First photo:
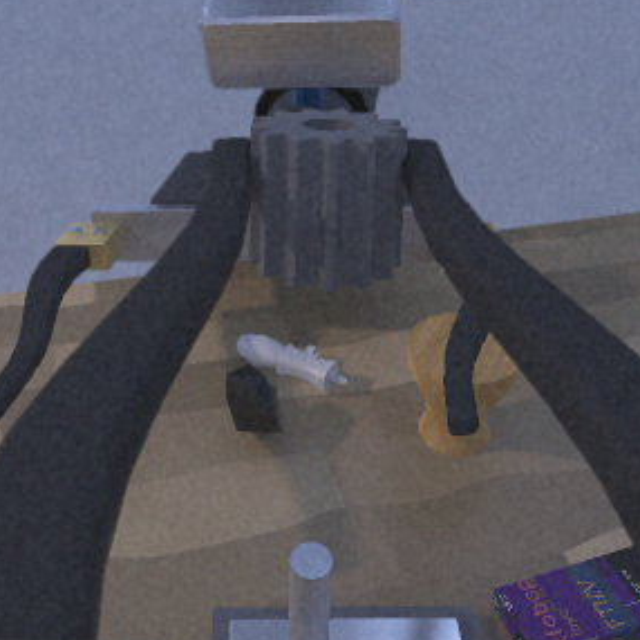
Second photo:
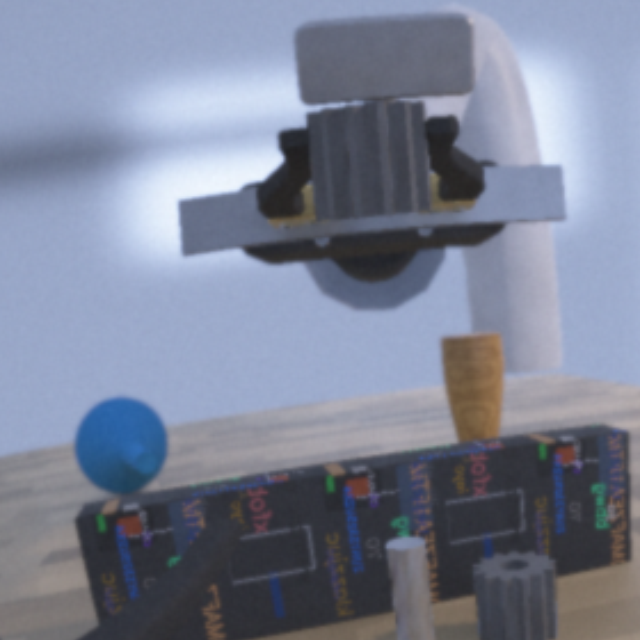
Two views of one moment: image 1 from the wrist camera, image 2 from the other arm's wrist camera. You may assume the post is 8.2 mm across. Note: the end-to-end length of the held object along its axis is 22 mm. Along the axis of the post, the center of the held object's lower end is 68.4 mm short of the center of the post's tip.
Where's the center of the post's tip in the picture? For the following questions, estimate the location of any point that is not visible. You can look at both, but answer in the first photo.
(311, 560)
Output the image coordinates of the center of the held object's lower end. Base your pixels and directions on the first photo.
(324, 260)
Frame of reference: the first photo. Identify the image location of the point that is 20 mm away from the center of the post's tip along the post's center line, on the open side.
(314, 482)
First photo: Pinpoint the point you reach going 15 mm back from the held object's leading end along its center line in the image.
(327, 168)
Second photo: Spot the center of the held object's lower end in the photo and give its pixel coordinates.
(374, 213)
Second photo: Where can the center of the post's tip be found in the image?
(405, 543)
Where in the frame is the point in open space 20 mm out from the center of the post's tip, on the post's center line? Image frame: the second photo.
(396, 450)
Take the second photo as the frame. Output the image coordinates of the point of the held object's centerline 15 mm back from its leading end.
(367, 140)
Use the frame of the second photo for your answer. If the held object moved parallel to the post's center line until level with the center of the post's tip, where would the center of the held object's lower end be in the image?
(404, 540)
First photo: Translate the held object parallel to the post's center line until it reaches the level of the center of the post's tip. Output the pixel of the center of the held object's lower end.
(312, 566)
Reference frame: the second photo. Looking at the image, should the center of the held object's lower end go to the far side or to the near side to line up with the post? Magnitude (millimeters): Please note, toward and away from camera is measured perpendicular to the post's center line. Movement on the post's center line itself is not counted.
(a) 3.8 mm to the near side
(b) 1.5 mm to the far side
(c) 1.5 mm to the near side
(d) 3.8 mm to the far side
c
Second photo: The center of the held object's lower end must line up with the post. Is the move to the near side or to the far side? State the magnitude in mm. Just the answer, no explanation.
1.5 mm to the near side
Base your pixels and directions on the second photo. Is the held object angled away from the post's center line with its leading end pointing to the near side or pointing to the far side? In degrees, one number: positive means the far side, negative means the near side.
10
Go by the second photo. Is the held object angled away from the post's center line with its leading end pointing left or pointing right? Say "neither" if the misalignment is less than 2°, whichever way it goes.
neither
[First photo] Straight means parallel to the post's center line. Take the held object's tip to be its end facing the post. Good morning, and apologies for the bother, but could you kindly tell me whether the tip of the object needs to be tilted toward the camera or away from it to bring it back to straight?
Away
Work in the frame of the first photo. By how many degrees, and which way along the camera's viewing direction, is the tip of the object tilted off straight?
10° toward the camera
